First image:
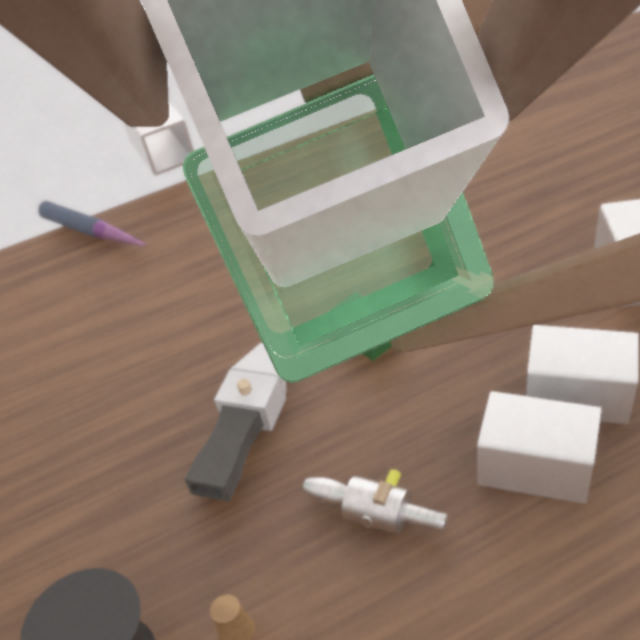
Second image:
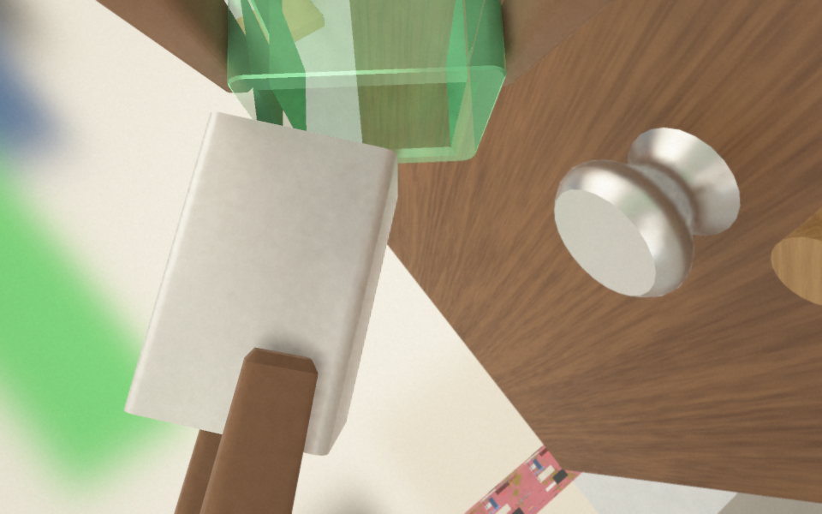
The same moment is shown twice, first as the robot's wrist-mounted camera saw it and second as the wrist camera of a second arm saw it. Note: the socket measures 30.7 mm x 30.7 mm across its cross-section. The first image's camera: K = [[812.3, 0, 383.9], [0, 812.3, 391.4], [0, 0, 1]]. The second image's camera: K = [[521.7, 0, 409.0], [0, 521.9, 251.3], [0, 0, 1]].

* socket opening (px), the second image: (374, 128)

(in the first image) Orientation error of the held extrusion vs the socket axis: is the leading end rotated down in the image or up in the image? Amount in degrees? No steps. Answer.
down, 14 degrees

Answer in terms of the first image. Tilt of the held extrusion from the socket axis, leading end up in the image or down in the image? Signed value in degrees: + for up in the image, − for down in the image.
-14

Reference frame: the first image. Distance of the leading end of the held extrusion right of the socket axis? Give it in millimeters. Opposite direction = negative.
-4
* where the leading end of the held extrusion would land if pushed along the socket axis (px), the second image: (316, 130)
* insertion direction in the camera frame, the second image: [-0.05, -0.99, 0.15]

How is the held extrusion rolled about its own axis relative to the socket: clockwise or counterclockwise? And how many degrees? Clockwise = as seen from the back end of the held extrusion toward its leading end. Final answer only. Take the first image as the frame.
clockwise, 1 degree
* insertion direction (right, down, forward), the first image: [-0.17, -0.25, 0.95]
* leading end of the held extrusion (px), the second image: (316, 161)

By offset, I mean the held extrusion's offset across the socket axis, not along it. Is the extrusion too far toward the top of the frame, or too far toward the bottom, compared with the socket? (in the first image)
Too far toward the top

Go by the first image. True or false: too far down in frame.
False

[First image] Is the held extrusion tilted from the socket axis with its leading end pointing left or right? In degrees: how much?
right, 6 degrees
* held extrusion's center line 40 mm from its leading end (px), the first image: (323, 68)
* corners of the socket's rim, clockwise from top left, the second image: (269, 94), (468, 86), (451, 153), (306, 159)
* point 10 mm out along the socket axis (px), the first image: (354, 232)

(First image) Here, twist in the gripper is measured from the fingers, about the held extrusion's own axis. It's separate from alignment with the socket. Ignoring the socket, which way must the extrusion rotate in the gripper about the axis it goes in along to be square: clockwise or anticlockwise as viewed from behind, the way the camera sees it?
clockwise

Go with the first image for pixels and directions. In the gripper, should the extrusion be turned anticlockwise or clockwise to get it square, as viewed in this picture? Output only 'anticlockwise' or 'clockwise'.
clockwise
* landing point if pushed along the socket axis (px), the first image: (323, 167)
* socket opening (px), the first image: (346, 229)
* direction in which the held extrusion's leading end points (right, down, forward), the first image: [-0.06, -0.01, 1.00]
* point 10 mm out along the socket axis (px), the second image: (376, 181)
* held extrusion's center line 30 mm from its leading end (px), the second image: (275, 324)
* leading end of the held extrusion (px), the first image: (326, 166)

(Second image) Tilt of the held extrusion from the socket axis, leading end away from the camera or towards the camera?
towards

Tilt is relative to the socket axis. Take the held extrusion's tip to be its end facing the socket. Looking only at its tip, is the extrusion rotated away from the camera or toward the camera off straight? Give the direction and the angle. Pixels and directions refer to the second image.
Toward the camera, 2°
